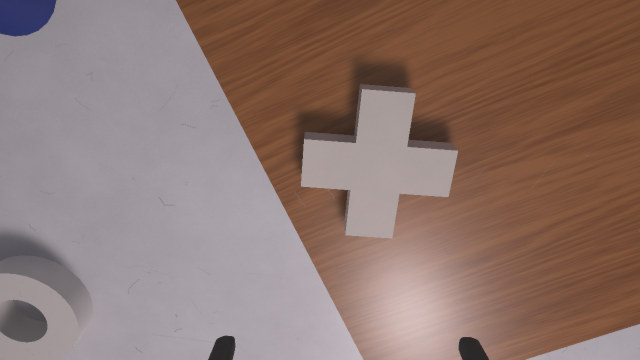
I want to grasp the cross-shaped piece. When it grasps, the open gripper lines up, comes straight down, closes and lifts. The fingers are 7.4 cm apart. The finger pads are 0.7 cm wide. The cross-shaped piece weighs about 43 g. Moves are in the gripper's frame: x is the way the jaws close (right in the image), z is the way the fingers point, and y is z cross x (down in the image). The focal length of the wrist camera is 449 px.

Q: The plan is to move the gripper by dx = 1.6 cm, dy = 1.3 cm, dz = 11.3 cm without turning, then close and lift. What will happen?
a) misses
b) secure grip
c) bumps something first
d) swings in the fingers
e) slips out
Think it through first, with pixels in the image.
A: Open fingertips: (299, 218) and (428, 218)
Their height above the table: 0.6 cm
Way in: clear.
The fingers overlap it by 0.7 cm from their tips.
Width at the pads: 2.6 cm
Once gripped, the pads press on it about 5° from head-on.
Weight: about 43 g
Center of mass: (376, 164), 3.3 cm horizontally from the middle of where it's gripped
The pads can hold that.
Answer: b
